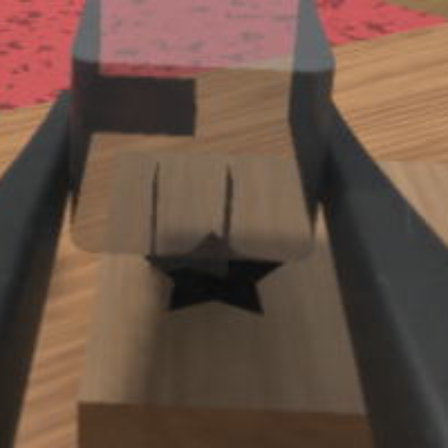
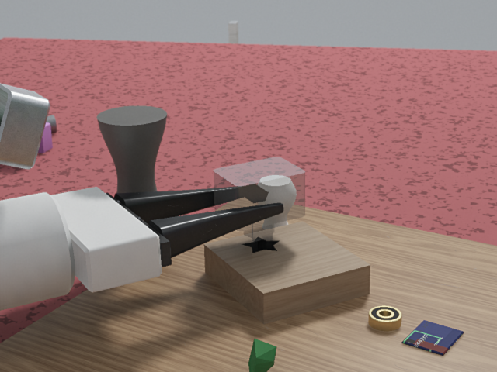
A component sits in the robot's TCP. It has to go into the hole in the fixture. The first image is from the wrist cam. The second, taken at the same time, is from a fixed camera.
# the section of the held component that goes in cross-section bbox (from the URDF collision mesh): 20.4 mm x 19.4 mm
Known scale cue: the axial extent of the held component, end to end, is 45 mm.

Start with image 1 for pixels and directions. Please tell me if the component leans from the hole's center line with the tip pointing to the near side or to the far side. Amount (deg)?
0°
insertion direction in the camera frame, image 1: [-0.04, 0.93, 0.37]
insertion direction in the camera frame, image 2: [0.02, 0.93, 0.36]
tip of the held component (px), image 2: (260, 236)
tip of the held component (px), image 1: (188, 247)
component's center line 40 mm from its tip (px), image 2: (259, 178)
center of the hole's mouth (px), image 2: (261, 245)
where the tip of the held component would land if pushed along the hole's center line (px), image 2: (260, 241)
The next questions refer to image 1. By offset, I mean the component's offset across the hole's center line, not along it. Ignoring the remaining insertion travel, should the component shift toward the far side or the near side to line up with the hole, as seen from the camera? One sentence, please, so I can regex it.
It should shift toward the near side.
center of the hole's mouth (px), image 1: (214, 273)
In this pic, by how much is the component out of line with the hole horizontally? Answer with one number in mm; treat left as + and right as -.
+5 mm
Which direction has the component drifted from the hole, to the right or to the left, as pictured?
It has drifted to the left.
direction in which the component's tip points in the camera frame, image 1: [-0.04, 0.93, 0.38]
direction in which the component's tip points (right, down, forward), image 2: [0.02, 0.93, 0.36]
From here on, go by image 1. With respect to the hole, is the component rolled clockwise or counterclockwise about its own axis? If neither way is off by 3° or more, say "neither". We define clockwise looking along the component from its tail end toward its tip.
neither
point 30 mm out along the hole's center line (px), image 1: (224, 117)
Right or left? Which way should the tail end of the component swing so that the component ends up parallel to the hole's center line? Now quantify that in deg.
0°
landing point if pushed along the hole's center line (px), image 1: (187, 267)
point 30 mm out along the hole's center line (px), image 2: (261, 201)
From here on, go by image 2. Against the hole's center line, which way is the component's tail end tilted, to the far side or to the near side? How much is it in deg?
0°
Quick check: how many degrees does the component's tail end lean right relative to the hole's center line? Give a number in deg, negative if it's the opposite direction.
0
